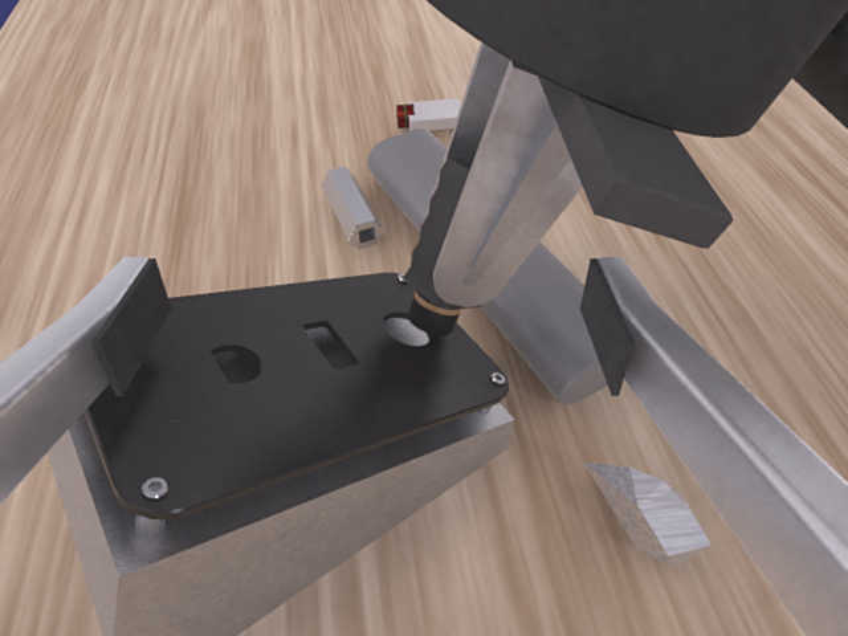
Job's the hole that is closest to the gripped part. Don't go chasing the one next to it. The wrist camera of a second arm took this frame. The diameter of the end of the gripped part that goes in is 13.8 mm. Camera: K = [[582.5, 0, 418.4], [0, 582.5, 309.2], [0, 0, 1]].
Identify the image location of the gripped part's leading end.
(430, 323)
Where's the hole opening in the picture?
(407, 328)
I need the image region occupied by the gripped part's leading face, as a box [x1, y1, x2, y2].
[408, 311, 451, 335]
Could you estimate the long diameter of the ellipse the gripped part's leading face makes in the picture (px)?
46 px
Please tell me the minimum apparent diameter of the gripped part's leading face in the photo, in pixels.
19 px
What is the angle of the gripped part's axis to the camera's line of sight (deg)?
65.3°
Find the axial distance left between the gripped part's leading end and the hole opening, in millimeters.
2.7 mm
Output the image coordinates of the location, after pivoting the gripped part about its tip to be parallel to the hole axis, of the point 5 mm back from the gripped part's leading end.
(436, 310)
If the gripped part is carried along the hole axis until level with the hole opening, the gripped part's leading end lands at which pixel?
(426, 330)
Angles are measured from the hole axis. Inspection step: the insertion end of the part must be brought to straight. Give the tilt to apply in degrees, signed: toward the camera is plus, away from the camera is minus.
-9.2°
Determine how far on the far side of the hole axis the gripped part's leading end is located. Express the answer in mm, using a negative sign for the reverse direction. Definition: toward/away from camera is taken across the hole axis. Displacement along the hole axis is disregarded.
2.9
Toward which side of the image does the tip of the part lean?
Right
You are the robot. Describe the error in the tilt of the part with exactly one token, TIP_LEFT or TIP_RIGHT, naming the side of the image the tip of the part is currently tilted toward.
TIP_RIGHT
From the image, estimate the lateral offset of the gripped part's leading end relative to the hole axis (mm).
6.1 mm
